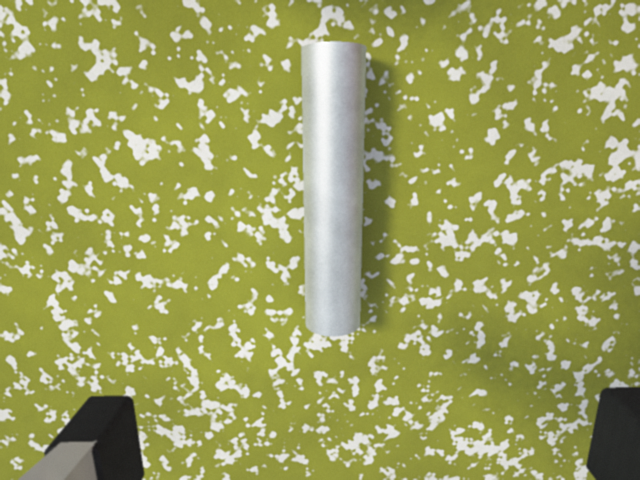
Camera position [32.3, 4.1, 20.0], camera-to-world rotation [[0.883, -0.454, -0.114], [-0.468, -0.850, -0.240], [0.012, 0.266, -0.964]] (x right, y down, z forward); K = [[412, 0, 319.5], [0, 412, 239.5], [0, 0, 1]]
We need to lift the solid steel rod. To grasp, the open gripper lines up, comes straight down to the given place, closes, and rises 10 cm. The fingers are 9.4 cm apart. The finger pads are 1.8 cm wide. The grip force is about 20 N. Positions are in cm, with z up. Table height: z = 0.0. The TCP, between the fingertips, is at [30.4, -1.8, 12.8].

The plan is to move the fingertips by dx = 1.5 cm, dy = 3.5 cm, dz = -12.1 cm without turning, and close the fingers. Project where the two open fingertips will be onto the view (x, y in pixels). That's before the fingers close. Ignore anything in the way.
[231, 180] and [432, 177]

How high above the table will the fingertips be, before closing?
0.7 cm

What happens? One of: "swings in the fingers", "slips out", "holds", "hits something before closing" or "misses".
holds

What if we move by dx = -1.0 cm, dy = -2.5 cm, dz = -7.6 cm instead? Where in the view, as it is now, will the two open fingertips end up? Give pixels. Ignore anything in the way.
[231, 355] and [464, 351]
